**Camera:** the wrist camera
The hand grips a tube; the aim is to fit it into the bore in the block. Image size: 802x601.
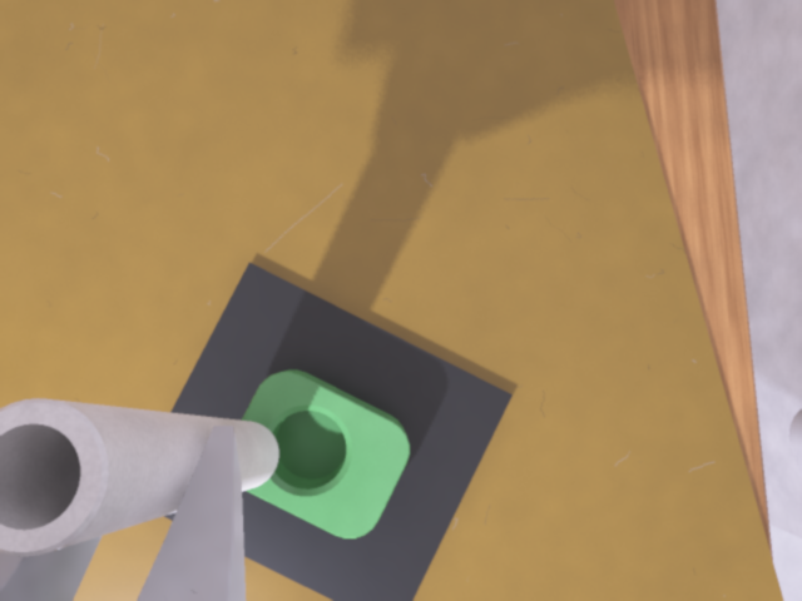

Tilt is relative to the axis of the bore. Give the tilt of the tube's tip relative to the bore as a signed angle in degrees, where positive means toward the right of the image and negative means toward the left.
+3.2°
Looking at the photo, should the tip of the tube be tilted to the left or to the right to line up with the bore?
To the left.
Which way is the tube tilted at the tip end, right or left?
Right
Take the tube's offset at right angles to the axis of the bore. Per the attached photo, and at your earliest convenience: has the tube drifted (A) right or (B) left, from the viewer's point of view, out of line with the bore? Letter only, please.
B
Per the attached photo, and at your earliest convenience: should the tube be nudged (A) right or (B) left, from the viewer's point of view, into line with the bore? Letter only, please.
A
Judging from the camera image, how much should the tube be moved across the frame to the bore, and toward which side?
20 mm toward the right
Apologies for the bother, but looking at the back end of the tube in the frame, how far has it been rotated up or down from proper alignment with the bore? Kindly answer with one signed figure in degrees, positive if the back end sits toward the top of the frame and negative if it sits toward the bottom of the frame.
+7.1°
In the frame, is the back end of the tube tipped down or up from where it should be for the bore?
up
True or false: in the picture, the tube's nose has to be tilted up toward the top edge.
True
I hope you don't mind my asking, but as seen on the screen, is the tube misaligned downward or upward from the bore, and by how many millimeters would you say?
Downward, 1 mm
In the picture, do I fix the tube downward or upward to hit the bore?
Fix it upward in the picture.
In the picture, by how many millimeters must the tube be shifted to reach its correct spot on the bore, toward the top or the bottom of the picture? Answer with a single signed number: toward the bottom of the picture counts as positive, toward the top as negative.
-1 mm
